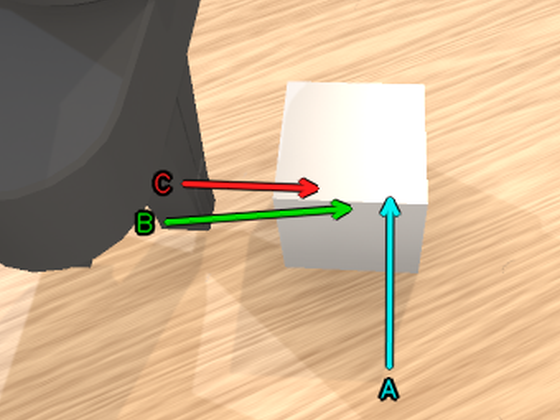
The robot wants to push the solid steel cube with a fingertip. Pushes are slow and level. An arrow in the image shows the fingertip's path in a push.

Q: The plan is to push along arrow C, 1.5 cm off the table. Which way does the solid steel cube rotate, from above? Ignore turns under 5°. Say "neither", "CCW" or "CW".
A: neither
